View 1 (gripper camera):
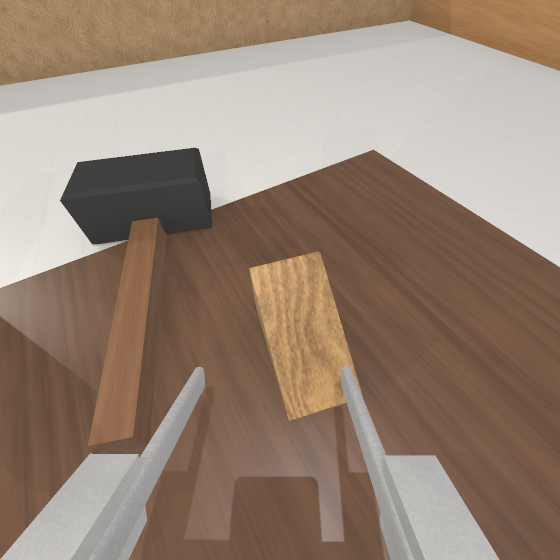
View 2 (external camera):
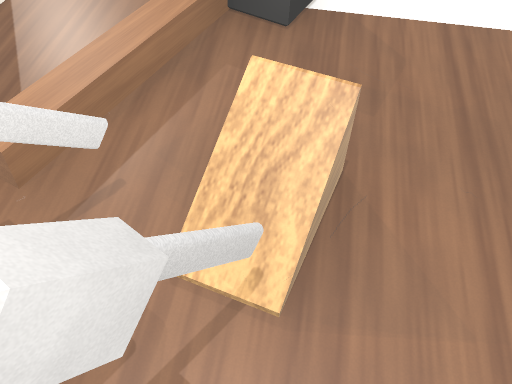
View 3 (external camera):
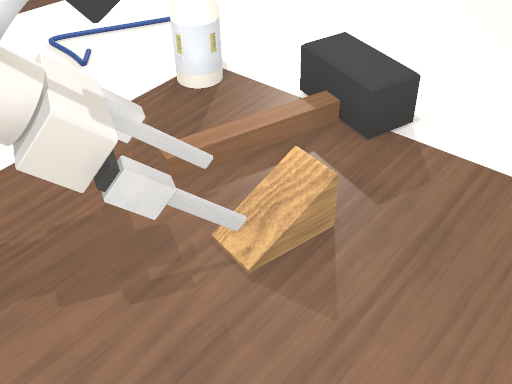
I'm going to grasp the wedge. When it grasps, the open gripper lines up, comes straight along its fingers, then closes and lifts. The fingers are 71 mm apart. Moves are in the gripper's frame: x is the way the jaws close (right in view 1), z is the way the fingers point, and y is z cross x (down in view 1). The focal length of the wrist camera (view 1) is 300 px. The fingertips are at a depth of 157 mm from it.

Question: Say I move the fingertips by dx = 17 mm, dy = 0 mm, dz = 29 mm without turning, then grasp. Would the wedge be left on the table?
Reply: No
